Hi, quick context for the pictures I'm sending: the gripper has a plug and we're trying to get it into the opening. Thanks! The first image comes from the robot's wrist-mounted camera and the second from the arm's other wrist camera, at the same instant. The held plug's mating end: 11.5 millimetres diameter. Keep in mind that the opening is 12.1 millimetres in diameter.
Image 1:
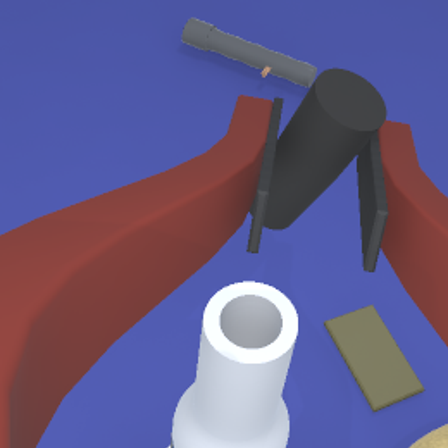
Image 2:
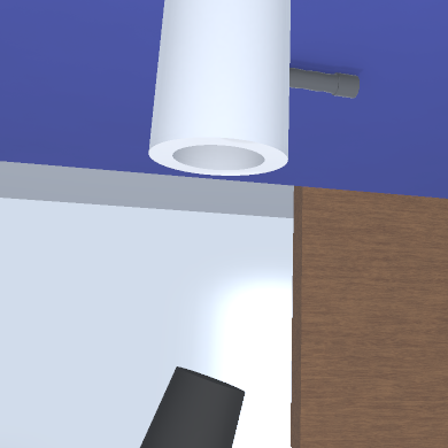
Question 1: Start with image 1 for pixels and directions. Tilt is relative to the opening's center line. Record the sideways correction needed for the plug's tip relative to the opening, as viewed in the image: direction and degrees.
Right, 17°
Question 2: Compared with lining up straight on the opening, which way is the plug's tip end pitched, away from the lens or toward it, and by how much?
Away from the lens, 2°
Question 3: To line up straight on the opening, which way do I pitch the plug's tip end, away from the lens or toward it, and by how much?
Toward the lens, 2°
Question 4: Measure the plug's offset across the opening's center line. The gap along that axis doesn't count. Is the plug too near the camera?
No
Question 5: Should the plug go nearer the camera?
Yes
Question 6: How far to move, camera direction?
5.5 mm toward the camera.
